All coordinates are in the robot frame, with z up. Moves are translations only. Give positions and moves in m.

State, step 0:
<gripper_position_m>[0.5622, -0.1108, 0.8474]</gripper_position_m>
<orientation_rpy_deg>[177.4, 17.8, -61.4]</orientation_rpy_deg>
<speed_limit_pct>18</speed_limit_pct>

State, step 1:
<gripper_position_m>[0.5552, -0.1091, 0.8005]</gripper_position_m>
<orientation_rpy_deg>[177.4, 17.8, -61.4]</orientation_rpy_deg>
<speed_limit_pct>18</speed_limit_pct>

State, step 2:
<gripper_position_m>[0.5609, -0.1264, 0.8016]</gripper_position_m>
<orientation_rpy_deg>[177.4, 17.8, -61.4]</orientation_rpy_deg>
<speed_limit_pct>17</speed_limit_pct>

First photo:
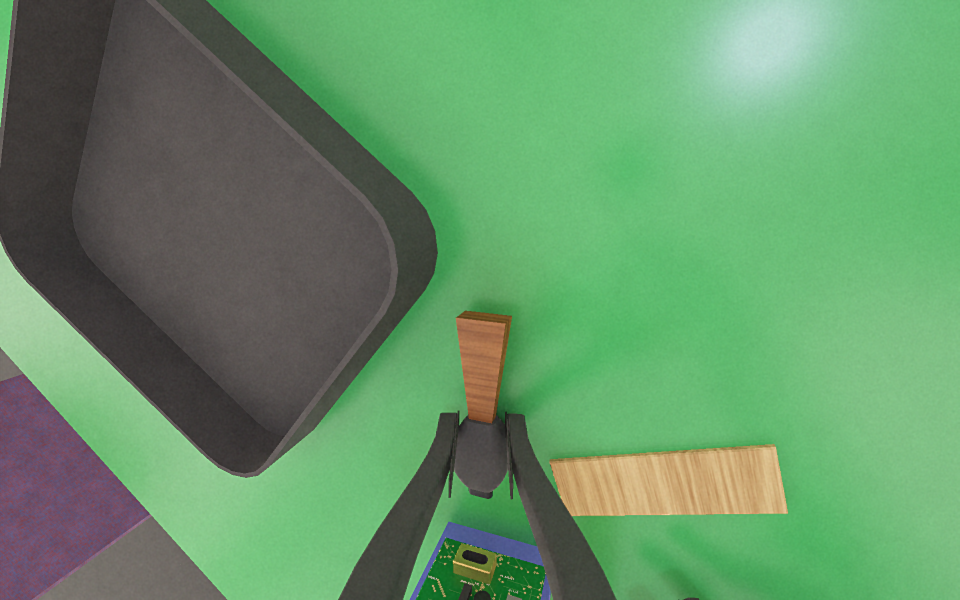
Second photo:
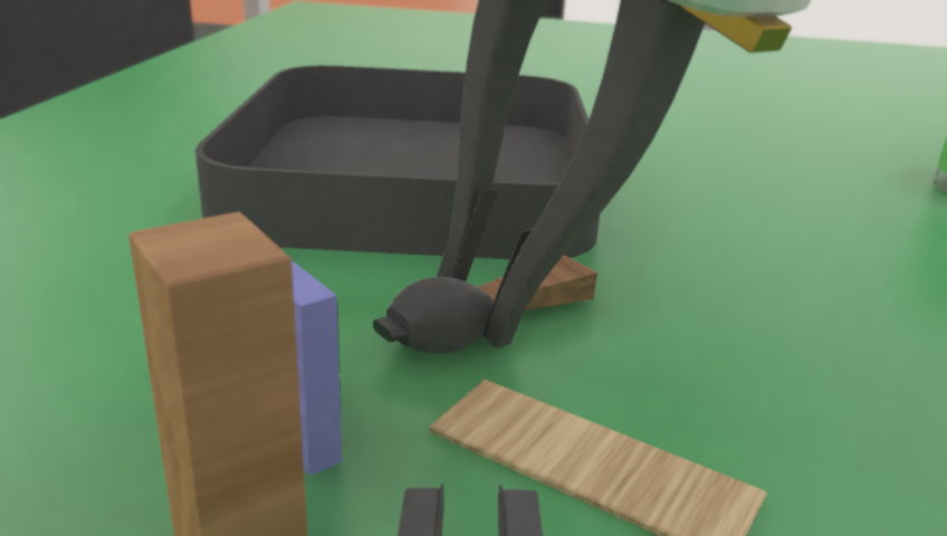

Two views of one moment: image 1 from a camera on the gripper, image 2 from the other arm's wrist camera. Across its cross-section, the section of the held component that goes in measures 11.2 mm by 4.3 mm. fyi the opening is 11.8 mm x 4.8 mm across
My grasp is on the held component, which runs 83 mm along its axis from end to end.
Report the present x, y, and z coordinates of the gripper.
[0.5609, -0.1264, 0.8016]
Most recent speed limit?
17%
